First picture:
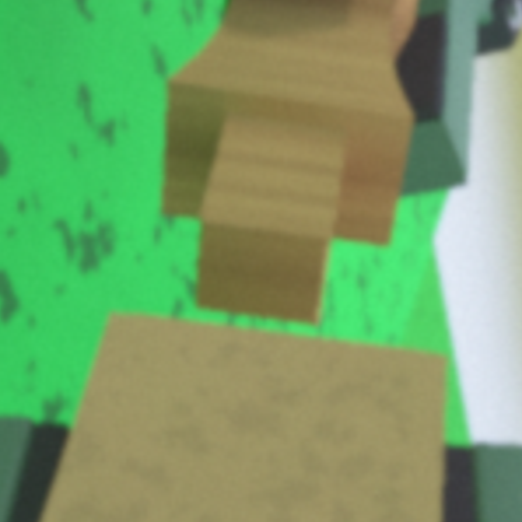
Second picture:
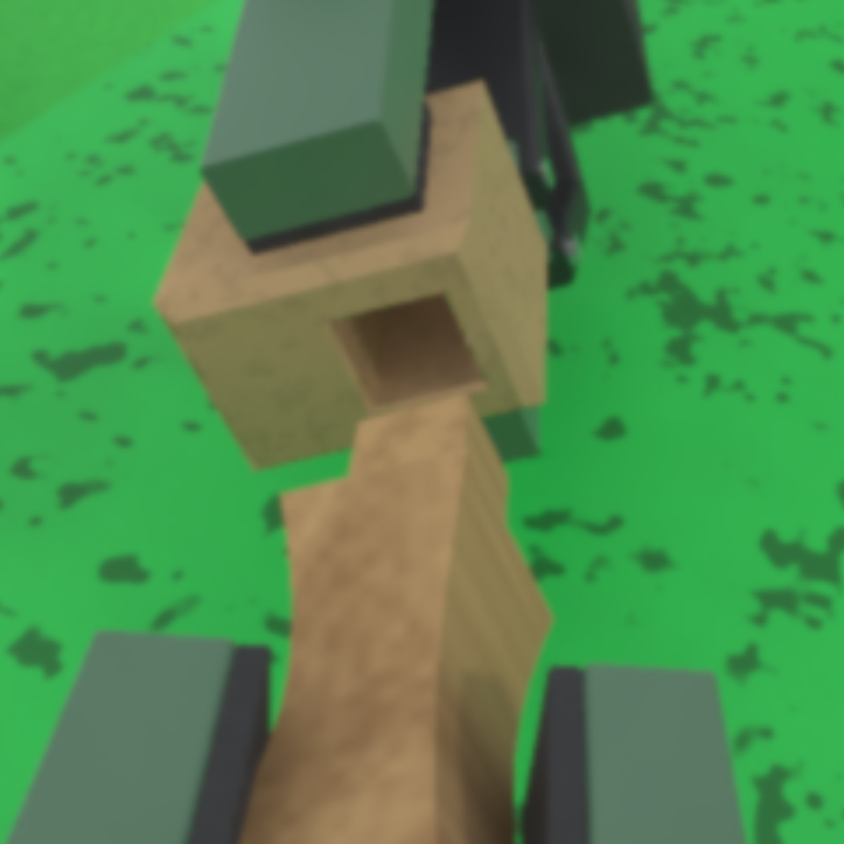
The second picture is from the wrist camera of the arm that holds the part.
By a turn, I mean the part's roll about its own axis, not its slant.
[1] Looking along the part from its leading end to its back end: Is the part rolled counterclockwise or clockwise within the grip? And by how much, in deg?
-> Clockwise, 25°
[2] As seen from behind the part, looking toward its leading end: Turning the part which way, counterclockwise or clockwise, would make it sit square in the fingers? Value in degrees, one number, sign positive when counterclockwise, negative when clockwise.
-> -25
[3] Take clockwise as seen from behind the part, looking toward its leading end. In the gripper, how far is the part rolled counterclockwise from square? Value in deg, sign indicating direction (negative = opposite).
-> 25
